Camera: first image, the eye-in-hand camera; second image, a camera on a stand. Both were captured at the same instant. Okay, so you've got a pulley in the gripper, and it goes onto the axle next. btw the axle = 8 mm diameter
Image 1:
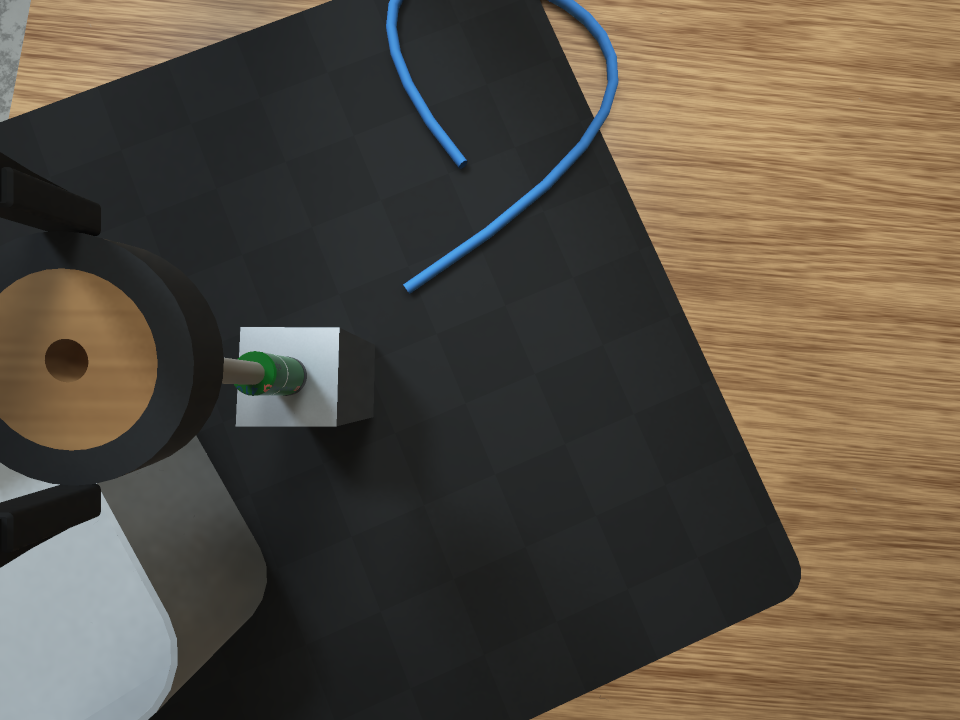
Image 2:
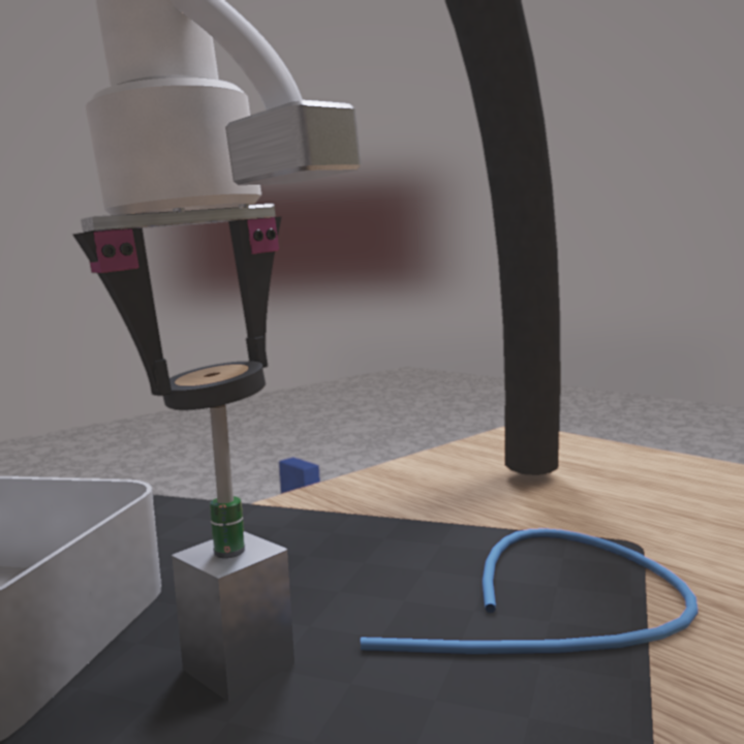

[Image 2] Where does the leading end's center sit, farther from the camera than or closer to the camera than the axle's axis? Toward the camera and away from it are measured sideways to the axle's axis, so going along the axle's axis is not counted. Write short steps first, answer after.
Image 2: leading end at (216, 394), axle at (217, 406)
Image 1: leading end at (113, 357), axle at (142, 363)
Let g be the gap along the axis, d the offset away from image 2's camera, and s the offset to the right in image 2
s ≈ -0.3 mm
In image 2 it looks 5.9 mm out along the axis: 0.98 g + 0.19 d = 5.9
In image 1 it looks 5.1 mm out along the axis: 0.62 g + 0.69 d - 0.37 s = 5.1
Solving: g = 5.6 mm, d = 2.2 mm
Answer: Farther
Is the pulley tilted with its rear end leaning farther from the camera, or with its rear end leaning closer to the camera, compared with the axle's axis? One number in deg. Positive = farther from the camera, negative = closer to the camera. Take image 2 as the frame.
-3
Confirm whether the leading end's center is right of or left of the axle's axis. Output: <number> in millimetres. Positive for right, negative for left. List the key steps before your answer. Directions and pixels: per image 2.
Leading end at (216, 394), axle at (217, 406)
Gap along the axis ≈ 5.6 mm
Pushed straight on, it lands at (217, 405)
Its miss has a component of 0.7 px left
Scale that way ≈ 2.1 px/mm
Offset = 0.7 / 2.1 = 0.3 mm
Answer: -0.3
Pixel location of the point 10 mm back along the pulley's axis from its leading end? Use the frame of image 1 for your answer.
(67, 360)
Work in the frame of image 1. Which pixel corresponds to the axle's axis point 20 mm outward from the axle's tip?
(54, 355)
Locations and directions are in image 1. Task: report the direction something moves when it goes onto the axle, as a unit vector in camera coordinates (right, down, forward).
[-0.02, 0.08, 1.00]
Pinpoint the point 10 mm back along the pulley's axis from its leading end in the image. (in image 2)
(212, 374)
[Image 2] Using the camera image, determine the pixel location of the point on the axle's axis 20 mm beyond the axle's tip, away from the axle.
(214, 366)
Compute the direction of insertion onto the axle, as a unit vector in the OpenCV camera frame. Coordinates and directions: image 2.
[0.04, 0.99, 0.16]
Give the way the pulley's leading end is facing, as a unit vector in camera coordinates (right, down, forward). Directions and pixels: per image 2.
[0.15, 0.96, 0.24]
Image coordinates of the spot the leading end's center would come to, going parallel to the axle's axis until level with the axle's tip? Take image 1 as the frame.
(134, 359)
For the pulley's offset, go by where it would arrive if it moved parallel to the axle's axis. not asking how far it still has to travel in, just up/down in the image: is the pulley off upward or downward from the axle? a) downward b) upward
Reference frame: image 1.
b
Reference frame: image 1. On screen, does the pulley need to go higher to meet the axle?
No
